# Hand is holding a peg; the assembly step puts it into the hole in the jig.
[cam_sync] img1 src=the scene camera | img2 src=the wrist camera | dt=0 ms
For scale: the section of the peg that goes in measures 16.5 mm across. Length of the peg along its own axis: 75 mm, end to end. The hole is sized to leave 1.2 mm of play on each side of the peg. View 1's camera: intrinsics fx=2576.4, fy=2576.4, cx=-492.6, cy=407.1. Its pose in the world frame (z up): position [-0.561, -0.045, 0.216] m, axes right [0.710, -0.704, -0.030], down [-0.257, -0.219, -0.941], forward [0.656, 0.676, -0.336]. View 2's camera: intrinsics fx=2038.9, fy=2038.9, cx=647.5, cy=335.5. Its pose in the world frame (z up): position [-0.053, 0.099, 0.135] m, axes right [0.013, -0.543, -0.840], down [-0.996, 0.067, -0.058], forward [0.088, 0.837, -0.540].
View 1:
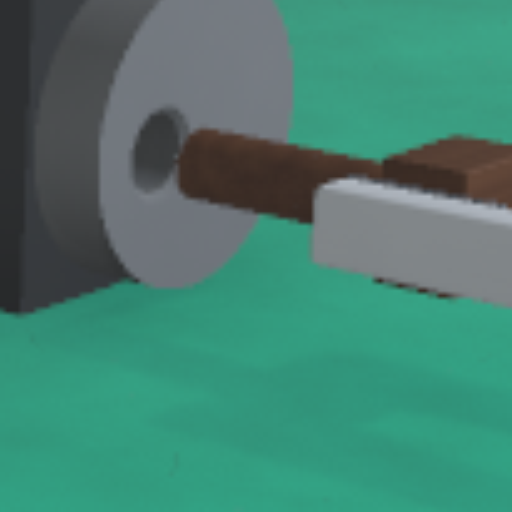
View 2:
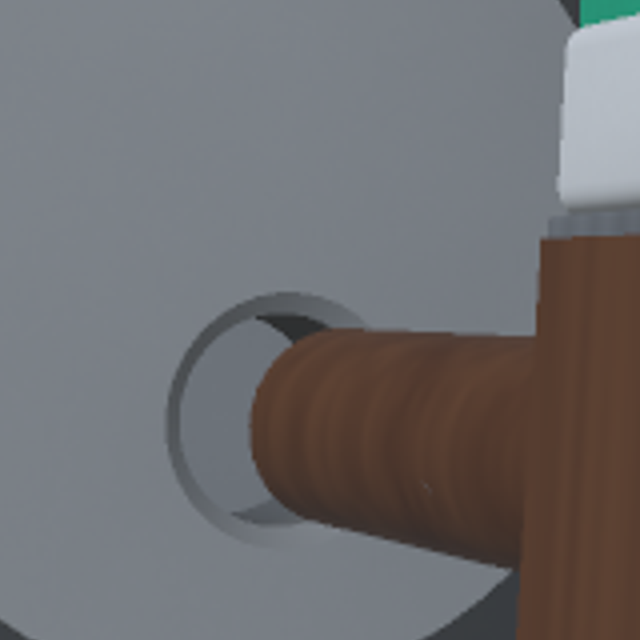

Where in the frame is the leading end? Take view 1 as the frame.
(198, 163)

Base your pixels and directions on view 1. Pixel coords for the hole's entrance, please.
(160, 154)

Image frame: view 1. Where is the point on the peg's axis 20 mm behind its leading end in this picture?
(272, 178)

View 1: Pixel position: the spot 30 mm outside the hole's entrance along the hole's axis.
(272, 176)

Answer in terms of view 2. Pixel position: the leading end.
(342, 426)

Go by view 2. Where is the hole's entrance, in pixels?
(290, 421)

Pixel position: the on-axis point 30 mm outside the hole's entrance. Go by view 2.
(446, 439)

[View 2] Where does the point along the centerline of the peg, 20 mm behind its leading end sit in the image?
(451, 442)

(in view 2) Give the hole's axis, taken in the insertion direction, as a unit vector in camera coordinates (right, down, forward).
[-0.54, -0.01, 0.84]

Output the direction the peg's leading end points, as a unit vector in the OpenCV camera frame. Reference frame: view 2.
[-0.54, -0.02, 0.84]

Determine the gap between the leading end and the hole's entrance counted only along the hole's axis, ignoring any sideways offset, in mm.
10

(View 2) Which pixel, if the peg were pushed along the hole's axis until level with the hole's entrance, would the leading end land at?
(293, 421)

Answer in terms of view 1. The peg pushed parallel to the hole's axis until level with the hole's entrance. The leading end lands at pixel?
(160, 155)

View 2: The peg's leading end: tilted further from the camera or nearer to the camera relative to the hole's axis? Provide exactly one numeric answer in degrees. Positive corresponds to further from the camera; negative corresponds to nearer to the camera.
0.0
